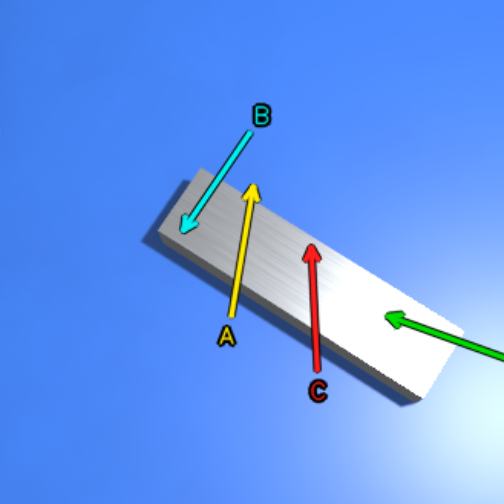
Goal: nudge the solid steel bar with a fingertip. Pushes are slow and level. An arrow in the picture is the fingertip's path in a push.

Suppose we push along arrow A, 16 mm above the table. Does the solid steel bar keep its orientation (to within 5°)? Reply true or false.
false
